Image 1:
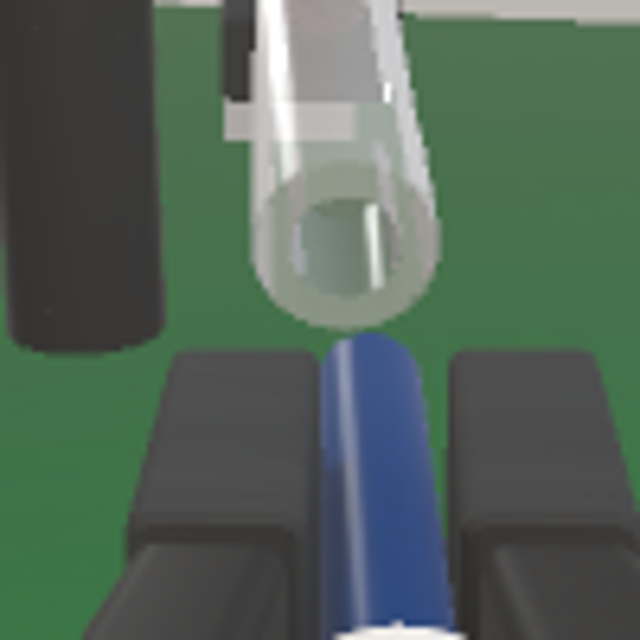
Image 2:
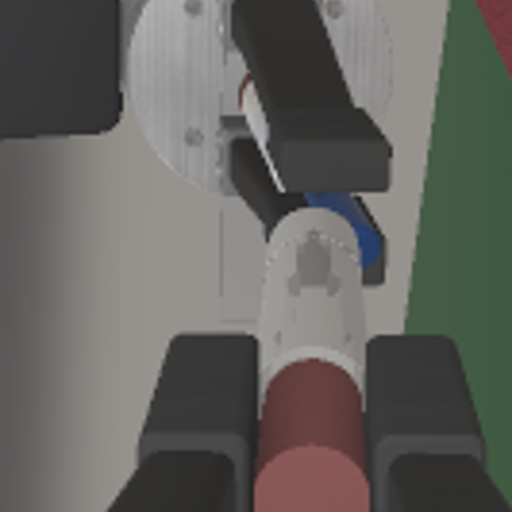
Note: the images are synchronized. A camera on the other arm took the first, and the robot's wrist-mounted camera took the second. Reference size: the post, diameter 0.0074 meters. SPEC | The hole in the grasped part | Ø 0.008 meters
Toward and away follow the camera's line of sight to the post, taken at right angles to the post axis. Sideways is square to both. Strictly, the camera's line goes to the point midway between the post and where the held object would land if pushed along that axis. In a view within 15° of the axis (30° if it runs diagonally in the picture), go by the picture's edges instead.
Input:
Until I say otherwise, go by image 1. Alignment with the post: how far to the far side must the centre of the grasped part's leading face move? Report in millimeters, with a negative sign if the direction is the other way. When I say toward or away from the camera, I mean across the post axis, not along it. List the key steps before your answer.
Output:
Image 1: leading end at (345, 247), post at (368, 380)
Image 2: leading end at (313, 250), post at (358, 248)
Let g be the gap along the axis, d the offset away from image 1's camera, and s the offset to the right in image 1
s ≈ -1.0 mm
In image 1 it looks 9.8 mm out along the axis: 0.34 g - 0.94 d - 0.01 s = 9.8
In image 2 it looks -3.1 mm out along the axis: 0.33 g + 0.54 d + 0.78 s = -3.1
Solving: g = 6.3 mm, d = -8.1 mm
Final answer: 8.1
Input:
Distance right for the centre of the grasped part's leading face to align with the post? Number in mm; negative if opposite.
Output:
1.0
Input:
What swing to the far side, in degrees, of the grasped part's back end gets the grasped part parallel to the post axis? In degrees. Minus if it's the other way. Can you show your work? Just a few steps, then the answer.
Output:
Leading end at (345, 247)
50 mm back along its center line: (326, 26)
If it were straight, that would be at (337, 97)
The difference has a component of 73.2 px to the near side
At about 10.47 px/mm, that's 73.2 / 10.47 = 7.0 mm
Its back end leans asin(7.0 / 50) = 8° that way, so its leading end points to the far side
Final answer: 8
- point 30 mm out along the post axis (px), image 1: (359, 259)
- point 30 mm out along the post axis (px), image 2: (395, 310)
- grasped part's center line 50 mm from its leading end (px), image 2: (312, 364)
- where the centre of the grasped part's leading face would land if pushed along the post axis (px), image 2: (308, 239)
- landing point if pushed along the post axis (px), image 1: (347, 272)
